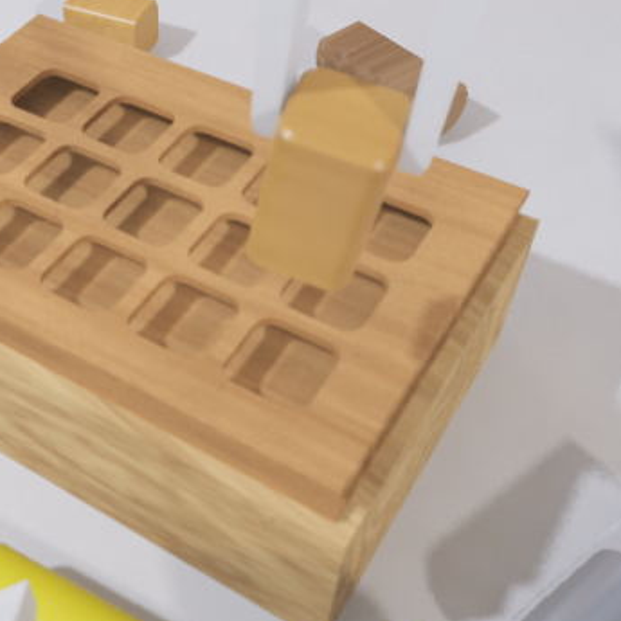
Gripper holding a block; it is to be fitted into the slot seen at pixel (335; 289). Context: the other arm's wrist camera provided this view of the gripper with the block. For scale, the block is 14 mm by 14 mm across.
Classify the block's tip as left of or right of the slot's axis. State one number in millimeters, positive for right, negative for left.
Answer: -5.0
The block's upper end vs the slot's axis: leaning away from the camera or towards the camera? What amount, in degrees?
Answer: Towards, 3.0°
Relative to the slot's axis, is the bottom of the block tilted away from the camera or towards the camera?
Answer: Away
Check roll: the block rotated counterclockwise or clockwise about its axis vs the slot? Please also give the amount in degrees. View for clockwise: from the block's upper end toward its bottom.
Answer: Counterclockwise, 12.0°
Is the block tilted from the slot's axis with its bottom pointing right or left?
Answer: Left
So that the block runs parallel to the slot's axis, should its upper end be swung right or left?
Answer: Left
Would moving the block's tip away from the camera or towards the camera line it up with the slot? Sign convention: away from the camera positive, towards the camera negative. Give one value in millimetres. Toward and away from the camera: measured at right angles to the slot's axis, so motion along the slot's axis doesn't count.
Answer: +17.4
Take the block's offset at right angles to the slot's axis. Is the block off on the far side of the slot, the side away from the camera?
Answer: No
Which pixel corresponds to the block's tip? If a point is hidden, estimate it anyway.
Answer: (306, 243)
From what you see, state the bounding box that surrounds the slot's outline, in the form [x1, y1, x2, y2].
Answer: [273, 245, 396, 337]
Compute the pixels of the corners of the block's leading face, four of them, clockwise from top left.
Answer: (275, 196), (364, 227), (339, 294), (245, 260)
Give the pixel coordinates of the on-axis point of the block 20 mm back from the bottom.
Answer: (342, 132)
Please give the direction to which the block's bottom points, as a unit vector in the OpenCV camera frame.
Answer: [-0.08, 0.60, 0.79]
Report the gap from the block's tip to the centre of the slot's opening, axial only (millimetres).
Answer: 26.7 mm
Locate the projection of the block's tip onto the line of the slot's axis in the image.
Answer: (354, 163)
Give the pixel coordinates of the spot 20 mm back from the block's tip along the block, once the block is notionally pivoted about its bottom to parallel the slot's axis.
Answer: (320, 122)
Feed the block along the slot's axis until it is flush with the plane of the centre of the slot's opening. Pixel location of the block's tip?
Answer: (292, 368)
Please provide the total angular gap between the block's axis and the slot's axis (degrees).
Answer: 8.3°
